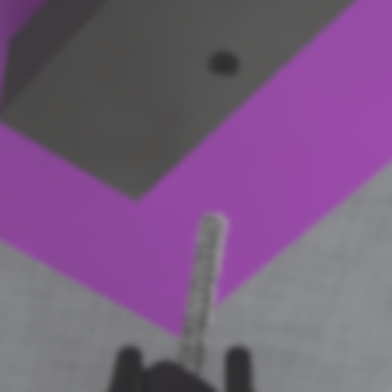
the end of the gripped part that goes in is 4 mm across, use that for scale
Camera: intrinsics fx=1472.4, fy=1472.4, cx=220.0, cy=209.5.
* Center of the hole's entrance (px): (223, 65)
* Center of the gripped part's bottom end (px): (213, 221)
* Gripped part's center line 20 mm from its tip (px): (197, 320)
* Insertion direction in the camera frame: [0.00, -0.69, 0.73]
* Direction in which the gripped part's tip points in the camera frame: [0.11, -0.68, 0.72]
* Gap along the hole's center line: 34.5 mm
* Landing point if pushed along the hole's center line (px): (214, 77)
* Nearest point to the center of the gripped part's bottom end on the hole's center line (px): (223, 209)
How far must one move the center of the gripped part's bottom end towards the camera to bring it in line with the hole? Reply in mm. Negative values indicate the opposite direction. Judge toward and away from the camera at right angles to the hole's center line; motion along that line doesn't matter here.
+2.6
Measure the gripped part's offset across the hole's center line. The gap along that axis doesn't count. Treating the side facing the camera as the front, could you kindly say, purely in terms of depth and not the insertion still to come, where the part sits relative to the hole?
Behind it
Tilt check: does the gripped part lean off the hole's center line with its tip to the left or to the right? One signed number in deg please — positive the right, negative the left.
+6
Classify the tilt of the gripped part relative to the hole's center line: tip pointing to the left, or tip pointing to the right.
Right
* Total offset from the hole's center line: 2.9 mm
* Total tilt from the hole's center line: 6 deg
